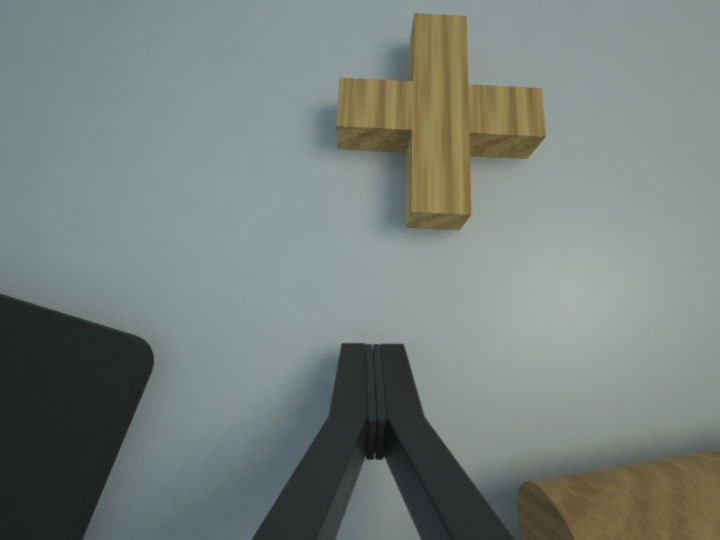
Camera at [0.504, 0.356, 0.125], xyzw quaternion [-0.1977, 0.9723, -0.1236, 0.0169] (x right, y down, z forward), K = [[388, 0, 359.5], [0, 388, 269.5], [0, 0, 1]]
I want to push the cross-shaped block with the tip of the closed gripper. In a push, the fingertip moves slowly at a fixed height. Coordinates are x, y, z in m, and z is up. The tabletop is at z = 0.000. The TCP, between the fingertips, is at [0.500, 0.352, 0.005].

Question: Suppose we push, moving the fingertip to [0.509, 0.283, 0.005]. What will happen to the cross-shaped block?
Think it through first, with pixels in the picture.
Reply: The push goes from [372, 362] to [424, 162].
In the picture, it goes mostly up.
The center of mass is at [436, 119]. Projected to the push's height, it's at [435, 123].
The push's line passes through the center of mass.
Pushing up, through the center of mass, slides it with almost no turn.
Answer: It slides along with almost no turn.
